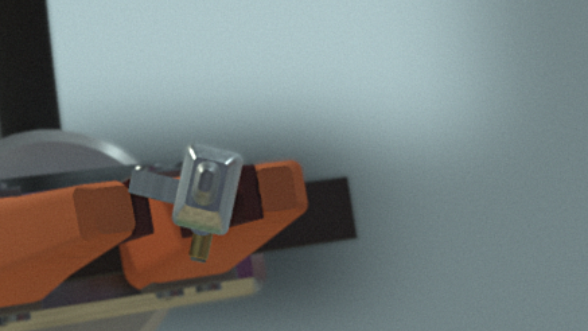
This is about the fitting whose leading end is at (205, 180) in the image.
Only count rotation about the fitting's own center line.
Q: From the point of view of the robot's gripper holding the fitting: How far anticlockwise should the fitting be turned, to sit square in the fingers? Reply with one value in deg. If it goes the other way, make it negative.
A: -22
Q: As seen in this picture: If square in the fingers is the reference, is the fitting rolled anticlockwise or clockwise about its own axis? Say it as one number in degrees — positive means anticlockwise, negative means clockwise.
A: -22
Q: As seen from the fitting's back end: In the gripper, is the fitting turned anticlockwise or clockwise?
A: anticlockwise
